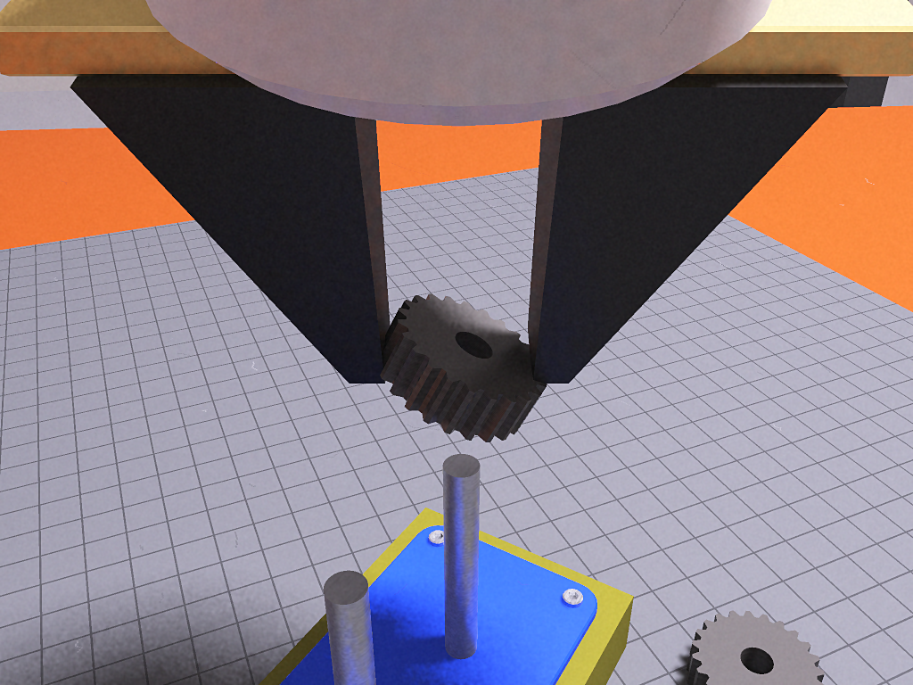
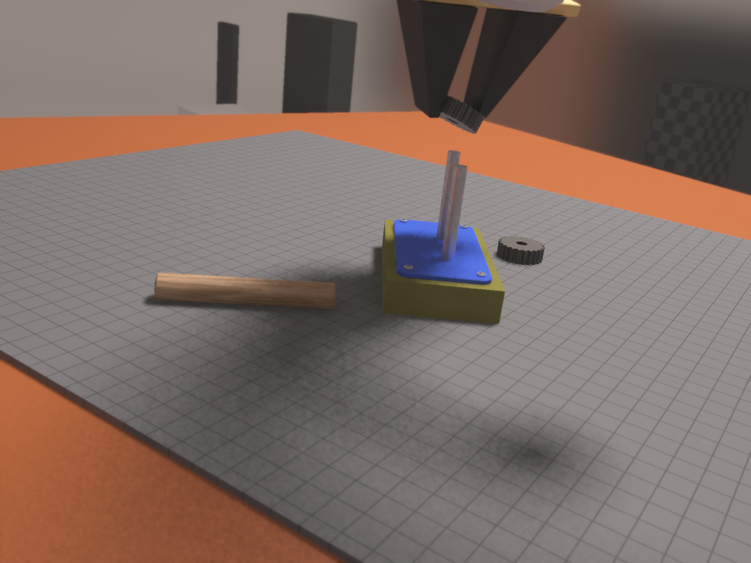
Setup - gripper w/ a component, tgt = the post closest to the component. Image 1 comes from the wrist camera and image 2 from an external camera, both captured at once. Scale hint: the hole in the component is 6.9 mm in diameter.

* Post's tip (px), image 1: (461, 465)
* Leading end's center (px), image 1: (450, 384)
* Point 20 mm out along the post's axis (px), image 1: (461, 370)
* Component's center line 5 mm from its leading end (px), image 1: (463, 362)
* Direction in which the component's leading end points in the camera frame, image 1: [-0.44, 0.77, 0.47]
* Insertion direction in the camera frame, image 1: [0.00, 0.86, 0.51]
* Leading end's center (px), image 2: (452, 121)
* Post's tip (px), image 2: (454, 151)
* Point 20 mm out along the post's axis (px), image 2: (459, 112)
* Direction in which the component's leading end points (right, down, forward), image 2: [-0.47, 0.88, 0.11]
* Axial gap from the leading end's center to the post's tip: 15.3 mm
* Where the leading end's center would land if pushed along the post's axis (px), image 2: (448, 150)
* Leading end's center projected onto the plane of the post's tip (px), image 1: (451, 455)
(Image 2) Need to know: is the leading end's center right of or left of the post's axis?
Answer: Left
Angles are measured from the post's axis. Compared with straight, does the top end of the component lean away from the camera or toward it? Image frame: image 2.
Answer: away
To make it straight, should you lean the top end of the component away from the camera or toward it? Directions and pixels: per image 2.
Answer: toward
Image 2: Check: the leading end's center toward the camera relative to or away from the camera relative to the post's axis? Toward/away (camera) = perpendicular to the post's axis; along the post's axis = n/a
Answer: Away
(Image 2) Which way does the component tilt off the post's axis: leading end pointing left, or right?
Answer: Left
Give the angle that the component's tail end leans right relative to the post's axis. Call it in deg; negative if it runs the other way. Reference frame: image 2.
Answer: +21
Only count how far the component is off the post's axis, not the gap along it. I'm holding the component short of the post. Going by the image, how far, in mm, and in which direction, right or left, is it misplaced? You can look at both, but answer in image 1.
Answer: 1.8 mm, left
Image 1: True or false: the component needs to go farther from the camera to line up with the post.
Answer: False
